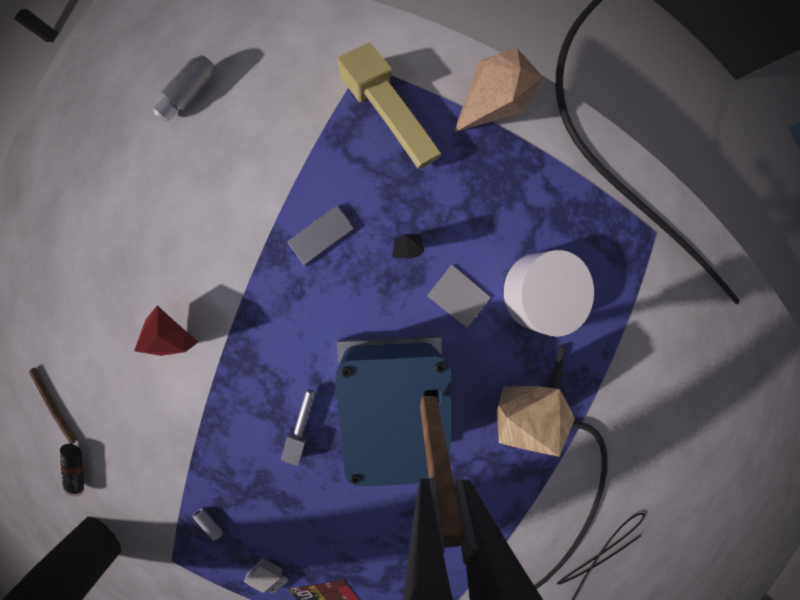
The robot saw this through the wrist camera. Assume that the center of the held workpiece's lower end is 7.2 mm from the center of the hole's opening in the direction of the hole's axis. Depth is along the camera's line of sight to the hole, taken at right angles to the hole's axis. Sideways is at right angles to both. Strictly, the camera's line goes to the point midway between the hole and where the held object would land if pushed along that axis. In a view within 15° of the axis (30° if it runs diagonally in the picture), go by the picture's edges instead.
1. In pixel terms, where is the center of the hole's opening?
(432, 397)

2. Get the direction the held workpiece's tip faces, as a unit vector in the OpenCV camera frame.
[-0.02, -0.31, 0.95]

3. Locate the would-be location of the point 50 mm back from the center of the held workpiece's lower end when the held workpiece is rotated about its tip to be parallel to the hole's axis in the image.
(450, 450)

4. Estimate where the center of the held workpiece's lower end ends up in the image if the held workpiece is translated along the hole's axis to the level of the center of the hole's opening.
(426, 397)

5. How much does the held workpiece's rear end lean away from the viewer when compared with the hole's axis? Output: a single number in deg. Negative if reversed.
12

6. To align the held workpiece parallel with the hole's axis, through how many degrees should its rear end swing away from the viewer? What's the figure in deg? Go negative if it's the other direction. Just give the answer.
-12

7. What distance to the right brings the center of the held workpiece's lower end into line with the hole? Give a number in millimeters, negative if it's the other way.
2

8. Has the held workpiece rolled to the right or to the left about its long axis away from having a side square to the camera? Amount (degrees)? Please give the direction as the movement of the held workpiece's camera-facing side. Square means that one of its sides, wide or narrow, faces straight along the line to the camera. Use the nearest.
Right, 17 degrees

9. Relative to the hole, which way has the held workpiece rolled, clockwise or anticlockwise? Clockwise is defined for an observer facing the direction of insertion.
Clockwise

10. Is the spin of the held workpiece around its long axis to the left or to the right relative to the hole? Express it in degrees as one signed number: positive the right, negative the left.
8
